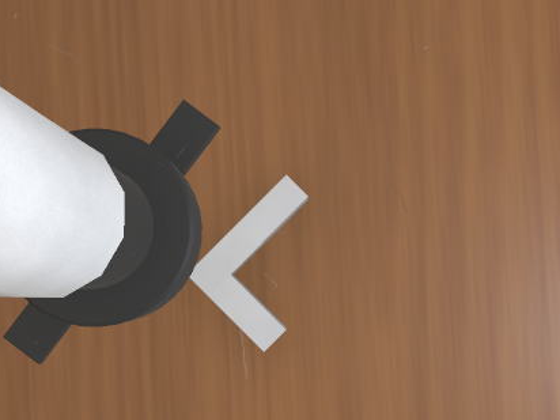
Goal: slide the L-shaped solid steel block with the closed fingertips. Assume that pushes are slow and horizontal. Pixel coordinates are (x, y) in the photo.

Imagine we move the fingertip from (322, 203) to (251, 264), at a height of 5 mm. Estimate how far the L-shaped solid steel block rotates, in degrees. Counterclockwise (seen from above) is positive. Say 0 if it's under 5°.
0
